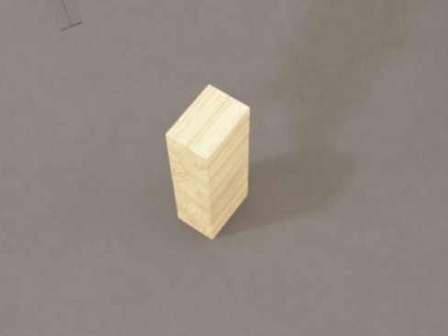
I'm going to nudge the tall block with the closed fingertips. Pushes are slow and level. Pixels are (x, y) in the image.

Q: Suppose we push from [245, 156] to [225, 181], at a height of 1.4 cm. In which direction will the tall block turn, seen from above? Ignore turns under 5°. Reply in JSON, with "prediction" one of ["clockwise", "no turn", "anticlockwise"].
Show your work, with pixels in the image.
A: In the image, it goes mostly down.
The center of mass is at [210, 167]. Projected to the push's height, it's at [212, 197].
The push's line passes through the center of mass.
Pushing down, through the center of mass, slides it with almost no turn.
Answer: {"prediction": "no turn"}
